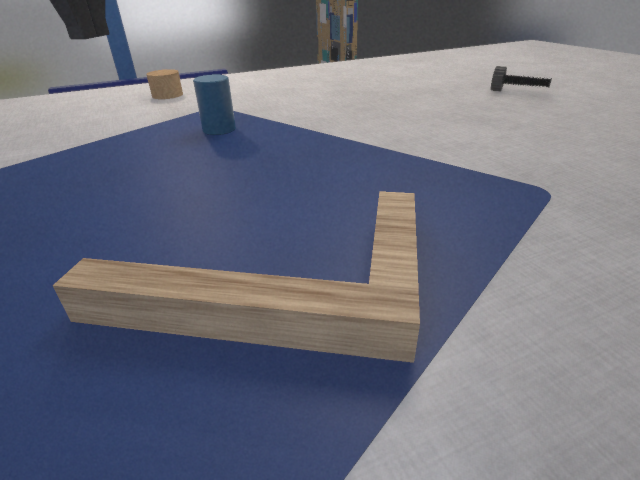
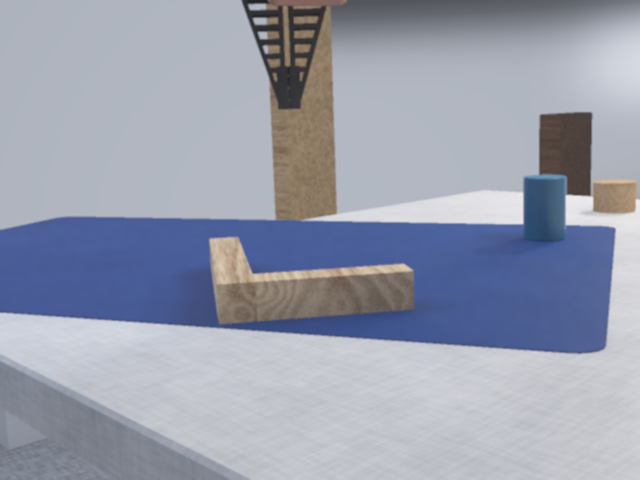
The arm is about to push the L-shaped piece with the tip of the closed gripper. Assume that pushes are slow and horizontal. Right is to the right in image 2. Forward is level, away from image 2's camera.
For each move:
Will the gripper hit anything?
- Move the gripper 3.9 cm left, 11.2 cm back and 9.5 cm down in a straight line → Yes
